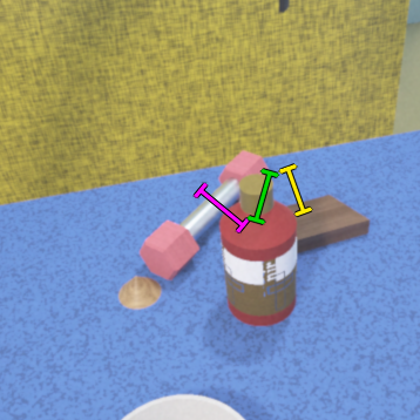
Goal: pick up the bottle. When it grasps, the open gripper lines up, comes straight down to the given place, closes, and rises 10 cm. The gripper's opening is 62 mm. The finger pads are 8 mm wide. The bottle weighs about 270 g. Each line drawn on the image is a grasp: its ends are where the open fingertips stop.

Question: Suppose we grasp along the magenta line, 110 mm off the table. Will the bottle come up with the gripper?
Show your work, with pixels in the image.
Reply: Open fingertips: (200, 190) and (242, 225)
Way in: a finger hits the bottle at (246, 219).
Answer: No
